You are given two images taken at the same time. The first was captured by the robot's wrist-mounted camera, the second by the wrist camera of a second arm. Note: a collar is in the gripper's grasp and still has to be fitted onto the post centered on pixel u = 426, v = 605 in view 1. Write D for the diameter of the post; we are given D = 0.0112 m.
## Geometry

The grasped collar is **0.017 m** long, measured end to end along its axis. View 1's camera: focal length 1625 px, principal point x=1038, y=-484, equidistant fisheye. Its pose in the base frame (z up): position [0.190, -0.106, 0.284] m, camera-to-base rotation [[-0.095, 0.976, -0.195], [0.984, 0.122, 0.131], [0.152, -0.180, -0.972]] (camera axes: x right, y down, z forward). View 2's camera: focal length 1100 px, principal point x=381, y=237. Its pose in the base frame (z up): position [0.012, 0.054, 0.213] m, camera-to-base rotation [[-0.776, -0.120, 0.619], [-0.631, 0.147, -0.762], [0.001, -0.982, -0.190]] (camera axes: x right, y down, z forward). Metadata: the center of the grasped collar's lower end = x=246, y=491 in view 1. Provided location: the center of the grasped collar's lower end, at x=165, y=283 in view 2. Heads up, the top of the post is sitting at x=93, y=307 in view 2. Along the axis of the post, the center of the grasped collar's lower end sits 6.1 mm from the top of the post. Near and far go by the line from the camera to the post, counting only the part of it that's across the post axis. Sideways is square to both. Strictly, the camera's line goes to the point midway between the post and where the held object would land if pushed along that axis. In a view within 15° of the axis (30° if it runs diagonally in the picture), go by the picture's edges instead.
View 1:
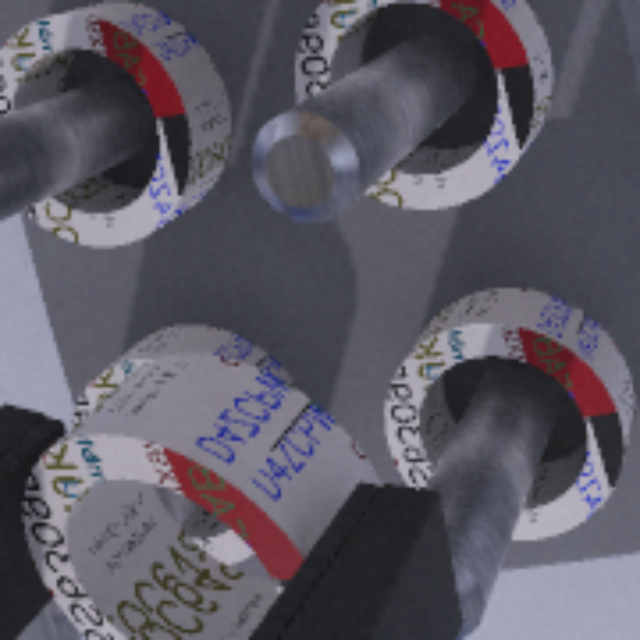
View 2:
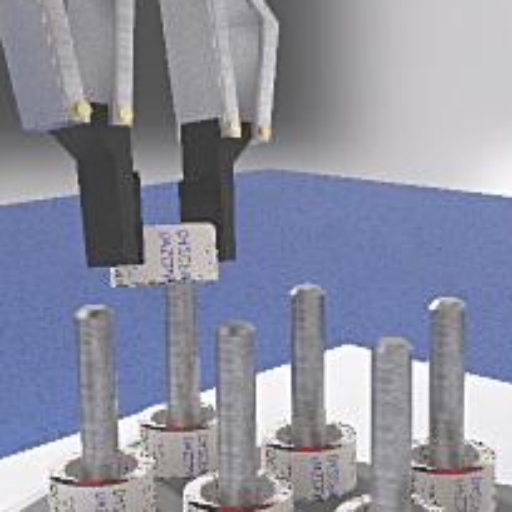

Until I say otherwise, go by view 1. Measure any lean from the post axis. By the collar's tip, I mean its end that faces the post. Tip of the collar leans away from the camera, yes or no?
No

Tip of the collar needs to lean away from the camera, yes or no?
Yes

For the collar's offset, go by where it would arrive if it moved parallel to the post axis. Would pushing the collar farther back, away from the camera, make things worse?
No

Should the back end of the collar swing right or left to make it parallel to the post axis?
Right

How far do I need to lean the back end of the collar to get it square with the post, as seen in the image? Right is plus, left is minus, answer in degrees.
2°
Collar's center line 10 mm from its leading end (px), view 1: x=202, y=545
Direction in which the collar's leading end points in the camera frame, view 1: [0.00, 0.00, 1.00]
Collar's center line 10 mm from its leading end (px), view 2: x=163, y=249
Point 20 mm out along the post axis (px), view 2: x=89, y=241
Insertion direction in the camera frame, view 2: [0.00, 0.98, 0.19]
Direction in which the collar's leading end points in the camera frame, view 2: [0.07, 1.00, -0.04]
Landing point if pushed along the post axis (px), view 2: x=166, y=303
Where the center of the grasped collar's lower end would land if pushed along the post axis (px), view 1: x=264, y=468
